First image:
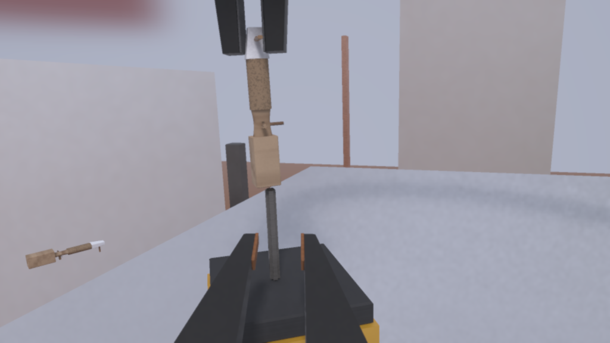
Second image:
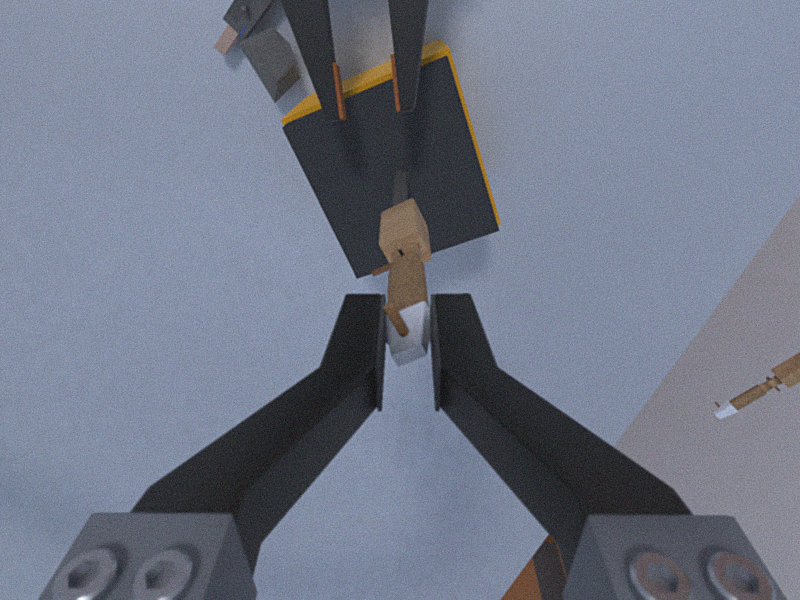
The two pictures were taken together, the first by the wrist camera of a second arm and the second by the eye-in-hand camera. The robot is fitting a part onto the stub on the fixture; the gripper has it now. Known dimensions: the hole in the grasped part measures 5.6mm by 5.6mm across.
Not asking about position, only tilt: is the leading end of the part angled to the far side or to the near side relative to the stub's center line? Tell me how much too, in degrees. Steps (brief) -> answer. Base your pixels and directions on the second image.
If it were straight, the part would be seen about 22° from end-on
It's seen about 22° from end-on
Its rear end leans 22 - 22 = 0°
Final answer: 0 degrees
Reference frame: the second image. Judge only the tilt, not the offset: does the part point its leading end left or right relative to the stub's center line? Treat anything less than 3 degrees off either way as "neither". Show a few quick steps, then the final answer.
Leading end at [404, 220]
50 mm back along its center line: [407, 293]
If it were straight, that would be at [403, 294]
The difference has a component of 3.4 px right
At about 3.85 px/mm, that's 3.4 / 3.85 = 0.9 mm
Its rear end leans asin(0.9 / 50) = 1° that way, so its leading end points left
Final answer: neither
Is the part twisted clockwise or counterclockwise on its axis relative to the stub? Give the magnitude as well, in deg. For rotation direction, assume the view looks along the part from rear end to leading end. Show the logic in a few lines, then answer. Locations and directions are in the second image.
Across its leading end, its midline runs from [388, 227] to [420, 212]
Matched to the stub, that would run from [387, 226] to [421, 214]
So it's rolled about 5° counterclockwise
Final answer: counterclockwise, 5 degrees
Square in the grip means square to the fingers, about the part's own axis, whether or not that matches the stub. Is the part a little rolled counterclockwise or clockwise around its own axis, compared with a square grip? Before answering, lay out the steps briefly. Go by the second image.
Across its leading end, its midline runs from [388, 227] to [420, 212]
Square in the fingers, that would run from [386, 220] to [422, 220]
So it's rolled about 25° counterclockwise
Final answer: counterclockwise
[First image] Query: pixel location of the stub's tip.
[270, 187]
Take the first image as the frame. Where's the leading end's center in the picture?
[266, 184]
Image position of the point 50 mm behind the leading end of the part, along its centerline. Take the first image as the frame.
[258, 84]
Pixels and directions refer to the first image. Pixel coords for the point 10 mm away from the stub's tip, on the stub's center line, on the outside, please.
[268, 168]
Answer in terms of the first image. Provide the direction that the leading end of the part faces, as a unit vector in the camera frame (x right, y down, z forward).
[0.06, 0.98, 0.20]
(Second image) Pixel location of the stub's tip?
[399, 218]
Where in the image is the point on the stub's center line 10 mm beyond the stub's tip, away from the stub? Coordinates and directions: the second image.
[399, 229]
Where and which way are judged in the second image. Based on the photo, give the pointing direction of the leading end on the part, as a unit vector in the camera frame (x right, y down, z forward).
[0.00, -0.52, 0.85]
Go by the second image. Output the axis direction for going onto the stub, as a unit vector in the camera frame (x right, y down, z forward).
[0.01, -0.53, 0.85]
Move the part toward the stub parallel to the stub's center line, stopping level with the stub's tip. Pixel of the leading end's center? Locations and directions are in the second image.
[404, 218]
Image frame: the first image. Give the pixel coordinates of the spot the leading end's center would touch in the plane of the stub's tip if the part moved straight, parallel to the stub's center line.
[266, 187]
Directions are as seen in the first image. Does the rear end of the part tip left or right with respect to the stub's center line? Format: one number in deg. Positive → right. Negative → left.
-1
